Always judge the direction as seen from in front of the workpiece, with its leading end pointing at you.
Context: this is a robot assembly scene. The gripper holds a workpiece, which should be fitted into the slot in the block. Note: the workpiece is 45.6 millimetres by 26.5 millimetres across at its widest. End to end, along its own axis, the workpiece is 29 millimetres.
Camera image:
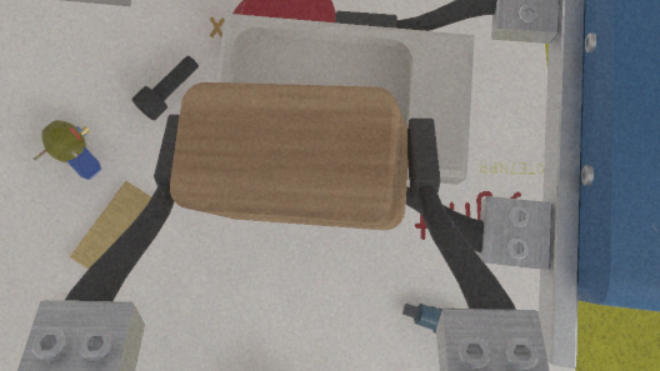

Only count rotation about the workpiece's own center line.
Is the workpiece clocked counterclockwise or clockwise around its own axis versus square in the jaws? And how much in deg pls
Counterclockwise, 3.8°

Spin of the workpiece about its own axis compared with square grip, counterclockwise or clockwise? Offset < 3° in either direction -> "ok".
Counterclockwise
